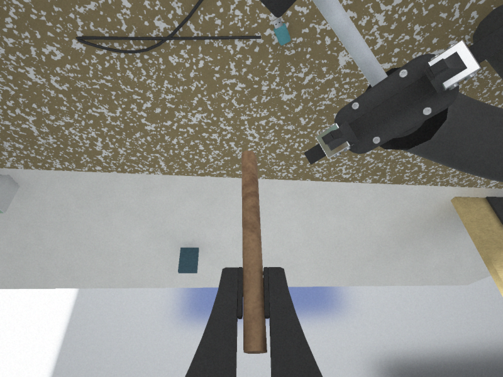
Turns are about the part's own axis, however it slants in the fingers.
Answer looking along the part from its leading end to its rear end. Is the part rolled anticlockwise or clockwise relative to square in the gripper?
clockwise
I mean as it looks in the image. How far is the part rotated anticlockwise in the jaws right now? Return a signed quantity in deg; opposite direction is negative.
14
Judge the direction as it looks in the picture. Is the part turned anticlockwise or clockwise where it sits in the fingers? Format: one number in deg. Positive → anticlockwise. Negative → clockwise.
14
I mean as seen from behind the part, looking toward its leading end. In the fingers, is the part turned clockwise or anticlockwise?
anticlockwise
